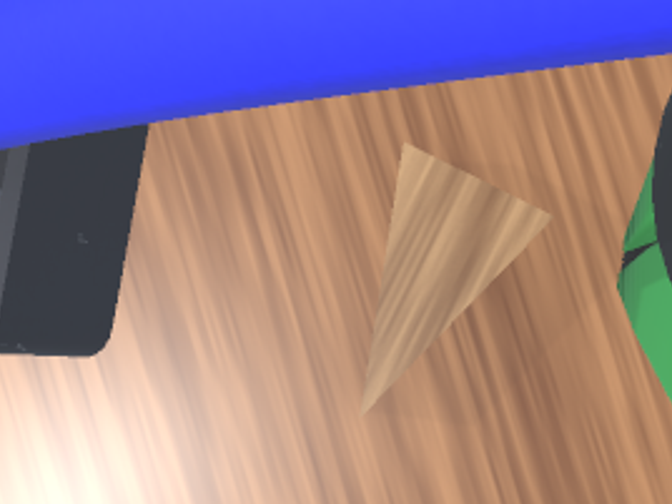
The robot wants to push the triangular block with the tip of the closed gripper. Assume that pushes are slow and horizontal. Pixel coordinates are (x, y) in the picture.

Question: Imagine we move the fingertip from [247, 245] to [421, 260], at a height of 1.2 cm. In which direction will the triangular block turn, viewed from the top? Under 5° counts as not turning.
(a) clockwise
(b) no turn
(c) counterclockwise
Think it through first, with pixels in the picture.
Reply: In the picture, it goes mostly right.
The center of mass is at [437, 261].
The push's line passes through the center of mass.
Pushing right, through the center of mass, slides it with almost no turn.
Answer: b
